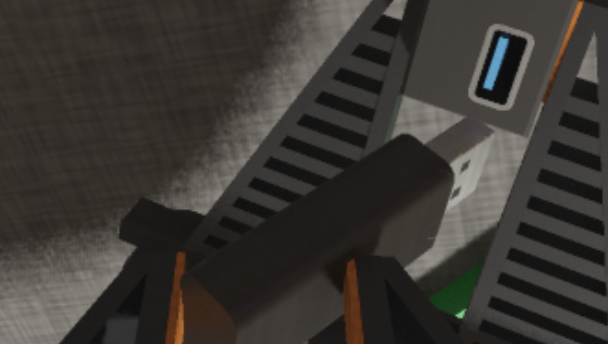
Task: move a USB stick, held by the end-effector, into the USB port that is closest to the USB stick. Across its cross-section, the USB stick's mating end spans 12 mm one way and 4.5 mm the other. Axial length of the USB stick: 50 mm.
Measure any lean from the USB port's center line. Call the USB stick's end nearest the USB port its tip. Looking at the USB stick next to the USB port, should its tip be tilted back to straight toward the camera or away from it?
Its tip should be tilted back away from the camera.
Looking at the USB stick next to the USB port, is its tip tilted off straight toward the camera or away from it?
Its tip is tilted off toward the camera.
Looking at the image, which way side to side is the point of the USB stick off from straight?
Right
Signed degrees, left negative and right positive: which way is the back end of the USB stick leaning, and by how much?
-24°
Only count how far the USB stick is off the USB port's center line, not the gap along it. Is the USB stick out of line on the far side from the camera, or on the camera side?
On the far side from the camera, 2 mm.
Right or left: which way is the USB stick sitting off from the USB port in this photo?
right
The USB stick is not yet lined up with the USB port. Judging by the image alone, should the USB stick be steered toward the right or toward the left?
Toward the left
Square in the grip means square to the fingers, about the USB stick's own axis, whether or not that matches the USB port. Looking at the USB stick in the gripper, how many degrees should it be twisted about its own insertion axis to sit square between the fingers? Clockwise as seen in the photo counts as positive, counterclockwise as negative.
-8°
